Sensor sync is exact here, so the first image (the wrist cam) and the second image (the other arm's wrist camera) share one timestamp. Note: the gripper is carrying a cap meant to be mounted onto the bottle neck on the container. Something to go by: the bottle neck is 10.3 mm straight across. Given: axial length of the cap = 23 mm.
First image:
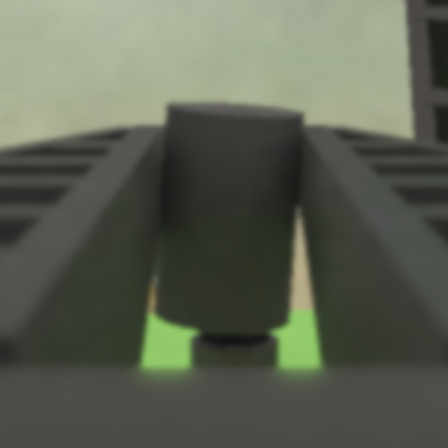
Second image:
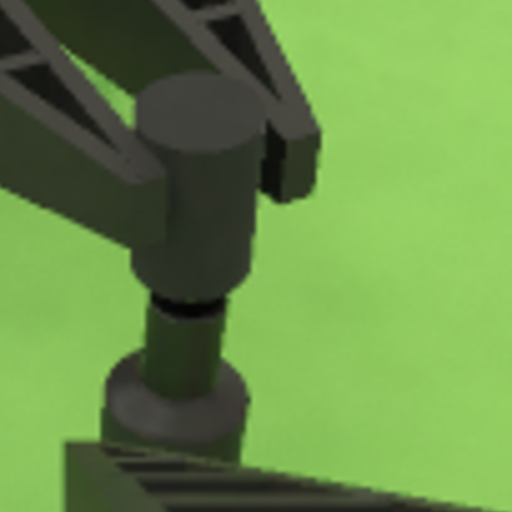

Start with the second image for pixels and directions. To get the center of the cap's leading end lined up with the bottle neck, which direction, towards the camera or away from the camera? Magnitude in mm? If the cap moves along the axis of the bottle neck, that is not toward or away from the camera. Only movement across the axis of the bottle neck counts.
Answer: 3 mm towards
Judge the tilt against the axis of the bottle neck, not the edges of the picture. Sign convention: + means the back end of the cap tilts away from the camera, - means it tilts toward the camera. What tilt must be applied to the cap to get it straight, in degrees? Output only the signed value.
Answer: +2.7
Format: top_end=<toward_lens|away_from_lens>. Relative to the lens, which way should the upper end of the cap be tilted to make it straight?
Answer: top_end=away_from_lens
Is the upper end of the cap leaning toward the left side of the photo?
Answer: Yes
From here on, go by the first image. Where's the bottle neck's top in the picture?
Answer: (234, 338)
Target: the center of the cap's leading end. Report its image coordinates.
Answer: (221, 317)
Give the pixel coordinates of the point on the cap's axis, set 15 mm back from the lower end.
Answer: (230, 183)
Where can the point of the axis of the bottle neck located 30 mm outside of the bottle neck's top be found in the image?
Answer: (234, 72)
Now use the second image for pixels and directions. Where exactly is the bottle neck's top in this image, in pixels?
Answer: (188, 295)
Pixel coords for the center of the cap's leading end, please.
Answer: (190, 262)
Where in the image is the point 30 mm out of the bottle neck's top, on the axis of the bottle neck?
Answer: (214, 93)
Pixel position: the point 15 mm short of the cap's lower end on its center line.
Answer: (195, 168)
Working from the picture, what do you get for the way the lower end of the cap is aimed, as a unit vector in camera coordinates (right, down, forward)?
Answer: [0.06, 0.67, 0.74]
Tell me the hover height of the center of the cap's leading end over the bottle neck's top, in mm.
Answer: 3
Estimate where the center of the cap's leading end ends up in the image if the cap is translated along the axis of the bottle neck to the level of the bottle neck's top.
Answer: (188, 280)
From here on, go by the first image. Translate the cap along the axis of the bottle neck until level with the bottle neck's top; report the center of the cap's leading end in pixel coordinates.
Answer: (221, 344)
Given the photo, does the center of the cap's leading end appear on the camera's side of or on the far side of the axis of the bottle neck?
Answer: camera's side
